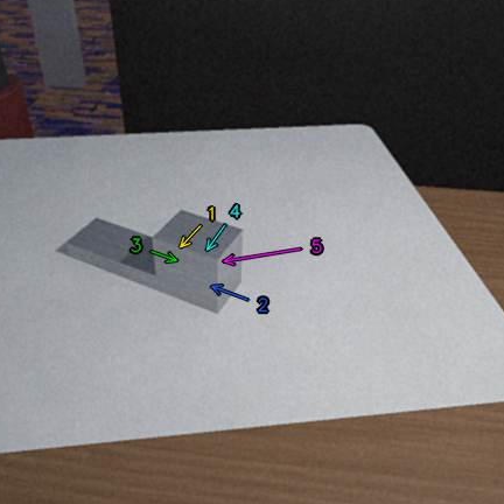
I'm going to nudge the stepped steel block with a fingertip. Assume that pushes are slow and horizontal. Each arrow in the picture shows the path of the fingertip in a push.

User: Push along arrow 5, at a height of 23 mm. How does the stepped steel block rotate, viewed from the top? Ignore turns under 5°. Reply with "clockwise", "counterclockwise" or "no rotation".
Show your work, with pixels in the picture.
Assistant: The push goes from [301, 248] to [224, 261].
In the picture, it goes mostly left.
The center of mass is at [173, 257].
The push's line passes below the center of mass.
Pushing left, below the center of mass, turns it clockwise.
Answer: clockwise
